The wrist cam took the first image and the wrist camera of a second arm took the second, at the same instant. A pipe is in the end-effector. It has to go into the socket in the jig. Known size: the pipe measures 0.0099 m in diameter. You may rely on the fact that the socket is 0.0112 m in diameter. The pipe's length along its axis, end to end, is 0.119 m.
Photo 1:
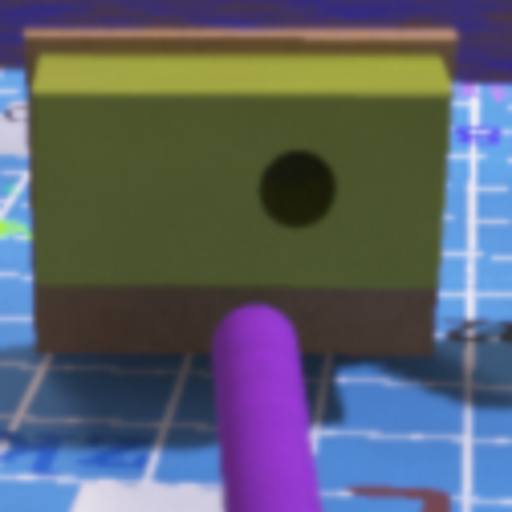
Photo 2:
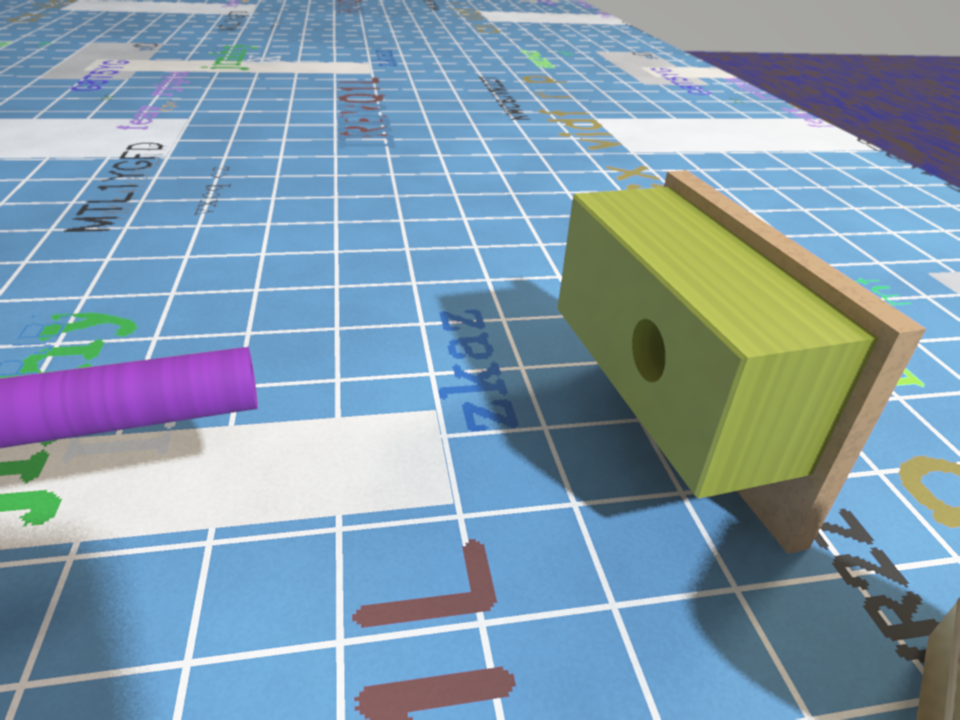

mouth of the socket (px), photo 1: [297, 189]
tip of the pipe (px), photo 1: [254, 347]
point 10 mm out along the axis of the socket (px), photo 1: [300, 209]
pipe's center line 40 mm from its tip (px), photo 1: [268, 480]
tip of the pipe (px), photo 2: [253, 377]
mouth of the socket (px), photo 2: [648, 350]
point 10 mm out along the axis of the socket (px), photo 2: [595, 358]
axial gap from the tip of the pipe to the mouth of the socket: 65.2 mm
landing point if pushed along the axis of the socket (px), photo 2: [627, 329]
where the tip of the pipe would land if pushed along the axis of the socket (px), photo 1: [243, 193]
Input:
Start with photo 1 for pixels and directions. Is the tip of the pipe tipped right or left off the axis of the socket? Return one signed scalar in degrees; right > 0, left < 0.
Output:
-1
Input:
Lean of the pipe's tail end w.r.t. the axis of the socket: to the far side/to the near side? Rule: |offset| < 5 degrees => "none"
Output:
none
